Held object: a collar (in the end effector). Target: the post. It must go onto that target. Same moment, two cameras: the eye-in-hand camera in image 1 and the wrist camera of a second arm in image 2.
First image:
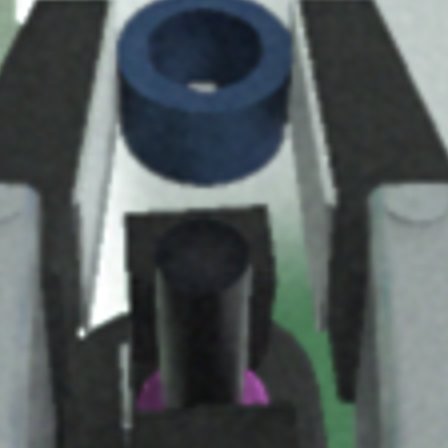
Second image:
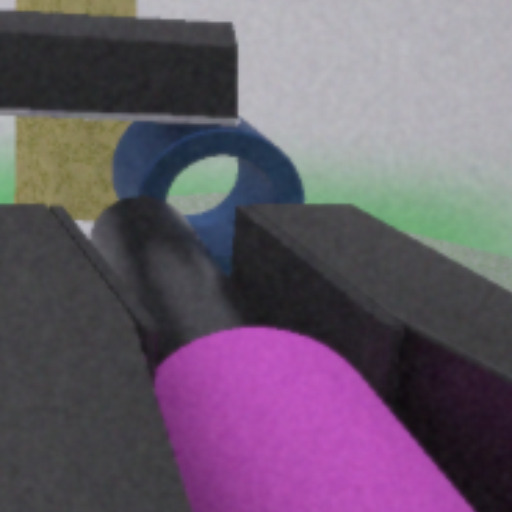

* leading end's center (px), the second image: [221, 206]
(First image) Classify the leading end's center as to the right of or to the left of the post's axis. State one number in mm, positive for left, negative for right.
0.0
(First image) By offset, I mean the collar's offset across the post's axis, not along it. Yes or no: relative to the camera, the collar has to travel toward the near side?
Yes
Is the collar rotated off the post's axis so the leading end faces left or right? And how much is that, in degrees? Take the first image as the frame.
left, 1 degree
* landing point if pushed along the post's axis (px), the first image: [203, 181]
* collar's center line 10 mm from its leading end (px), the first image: [204, 59]
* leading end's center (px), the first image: [203, 124]
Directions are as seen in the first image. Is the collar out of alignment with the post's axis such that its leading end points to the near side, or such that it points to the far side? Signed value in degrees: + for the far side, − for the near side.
+2
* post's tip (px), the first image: [202, 255]
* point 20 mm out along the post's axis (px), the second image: [102, 176]
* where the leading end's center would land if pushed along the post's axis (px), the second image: [250, 241]
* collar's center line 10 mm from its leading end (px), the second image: [191, 174]
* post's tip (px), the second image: [140, 243]
